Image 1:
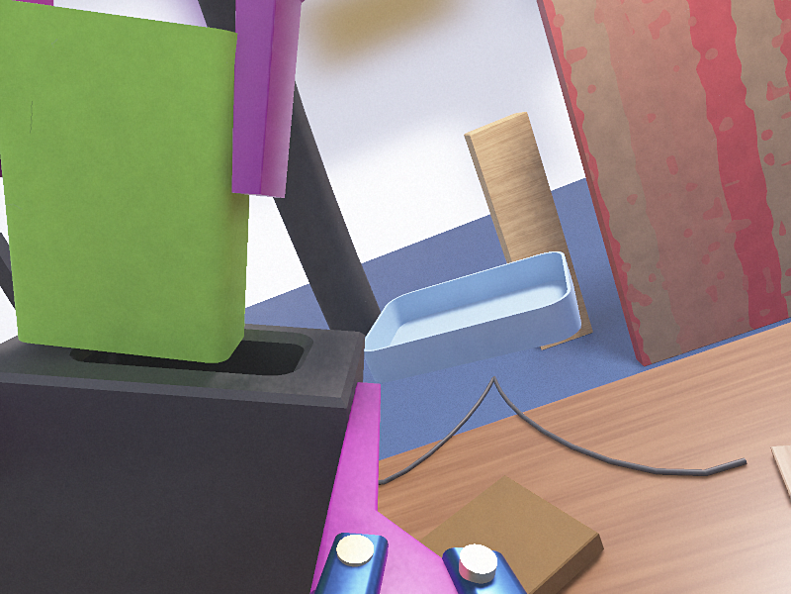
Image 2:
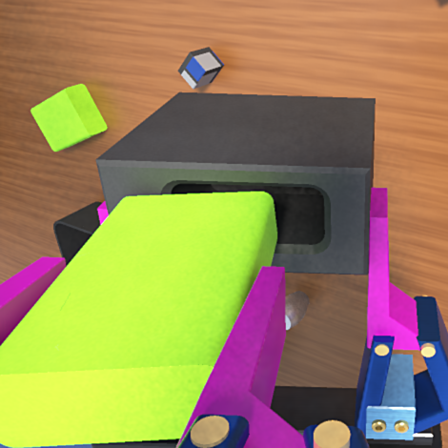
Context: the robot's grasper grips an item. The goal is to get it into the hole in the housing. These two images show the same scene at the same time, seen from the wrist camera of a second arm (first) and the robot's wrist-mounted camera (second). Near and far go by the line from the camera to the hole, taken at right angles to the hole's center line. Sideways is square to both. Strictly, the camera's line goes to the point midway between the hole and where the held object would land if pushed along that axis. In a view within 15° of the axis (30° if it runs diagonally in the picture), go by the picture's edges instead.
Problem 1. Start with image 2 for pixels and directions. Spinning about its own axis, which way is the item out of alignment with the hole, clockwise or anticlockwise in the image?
It's out anticlockwise.
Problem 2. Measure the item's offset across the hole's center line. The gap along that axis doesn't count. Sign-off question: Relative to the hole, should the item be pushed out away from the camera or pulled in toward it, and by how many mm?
In toward the camera, 7 mm
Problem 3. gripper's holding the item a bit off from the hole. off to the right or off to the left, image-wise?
to the left
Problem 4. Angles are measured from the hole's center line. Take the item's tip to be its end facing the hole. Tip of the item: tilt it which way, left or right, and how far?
3° to the right
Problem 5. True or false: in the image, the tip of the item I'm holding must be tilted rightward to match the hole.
True
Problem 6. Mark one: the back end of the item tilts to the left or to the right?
right
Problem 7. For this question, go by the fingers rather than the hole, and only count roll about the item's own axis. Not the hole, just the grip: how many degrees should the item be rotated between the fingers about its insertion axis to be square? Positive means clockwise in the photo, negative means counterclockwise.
3°
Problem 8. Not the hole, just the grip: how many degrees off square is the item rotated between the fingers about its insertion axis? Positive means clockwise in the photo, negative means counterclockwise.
-3°
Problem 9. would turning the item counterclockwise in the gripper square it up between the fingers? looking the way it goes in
no
